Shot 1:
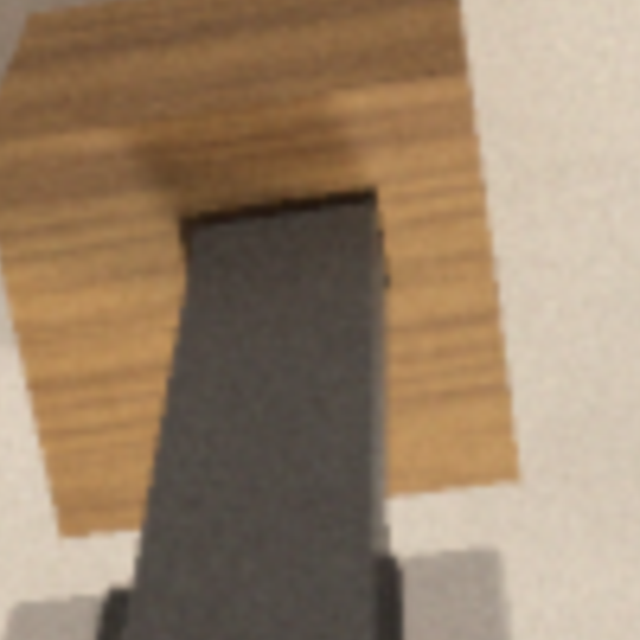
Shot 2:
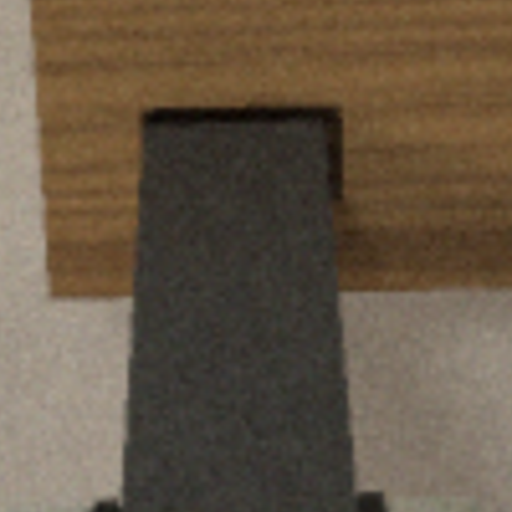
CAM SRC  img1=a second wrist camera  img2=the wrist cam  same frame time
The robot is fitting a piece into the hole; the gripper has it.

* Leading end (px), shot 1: [290, 255]
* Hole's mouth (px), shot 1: [283, 251]
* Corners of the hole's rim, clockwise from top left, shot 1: [175, 216], [375, 186], [390, 286], [193, 314]
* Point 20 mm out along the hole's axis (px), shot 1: [275, 336]
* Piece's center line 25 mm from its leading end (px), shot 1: [281, 363]
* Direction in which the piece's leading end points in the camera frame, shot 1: [0.11, -0.45, 0.89]
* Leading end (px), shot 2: [233, 162]
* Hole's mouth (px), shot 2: [242, 155]
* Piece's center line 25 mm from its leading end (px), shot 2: [236, 282]
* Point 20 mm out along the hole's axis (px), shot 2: [244, 247]
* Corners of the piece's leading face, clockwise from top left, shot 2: [142, 125], [322, 120], [324, 198], [146, 203]
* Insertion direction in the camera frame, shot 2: [0.05, -0.50, 0.86]
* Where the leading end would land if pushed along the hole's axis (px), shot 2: [233, 156]
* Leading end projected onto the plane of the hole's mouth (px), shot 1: [291, 249]
